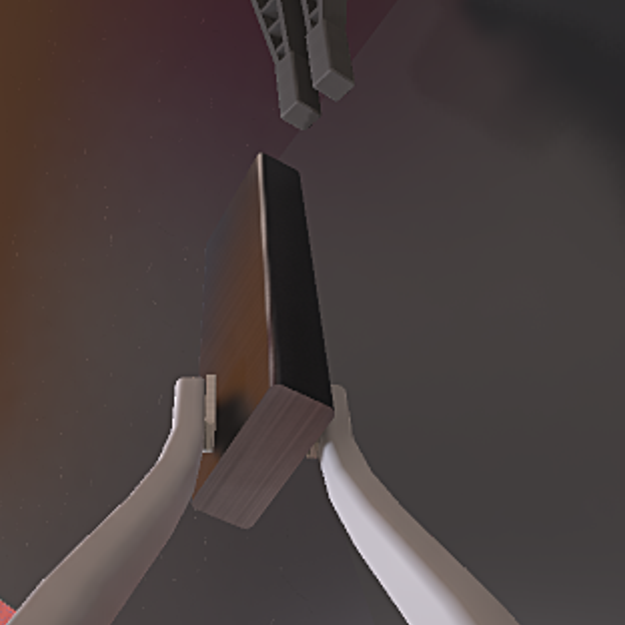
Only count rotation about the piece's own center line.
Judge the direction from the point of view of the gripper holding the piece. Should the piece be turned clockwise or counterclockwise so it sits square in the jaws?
Counterclockwise

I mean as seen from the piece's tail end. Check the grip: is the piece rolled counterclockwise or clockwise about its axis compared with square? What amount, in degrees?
25.1° clockwise

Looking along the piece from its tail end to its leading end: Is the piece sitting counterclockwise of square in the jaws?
No

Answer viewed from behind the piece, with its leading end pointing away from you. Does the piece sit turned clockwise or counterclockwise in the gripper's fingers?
Clockwise
